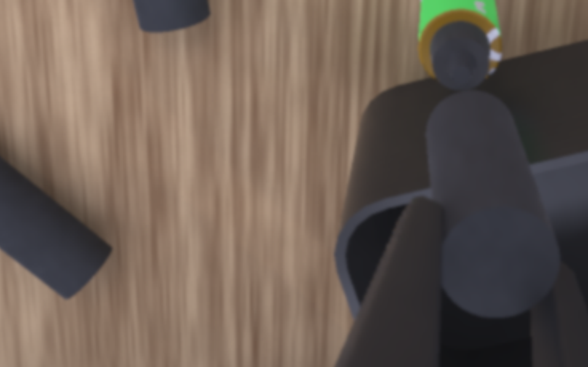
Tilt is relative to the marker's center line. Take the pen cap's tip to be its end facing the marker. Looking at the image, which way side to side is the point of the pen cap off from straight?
Left

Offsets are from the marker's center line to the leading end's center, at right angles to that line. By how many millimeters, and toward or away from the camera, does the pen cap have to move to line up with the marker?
8 mm toward the camera.

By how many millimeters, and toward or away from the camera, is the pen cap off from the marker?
8 mm away from the camera.

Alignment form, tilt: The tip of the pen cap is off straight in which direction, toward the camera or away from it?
The tip is off straight by 5° away from the camera.

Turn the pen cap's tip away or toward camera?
toward

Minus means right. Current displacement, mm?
-1 mm
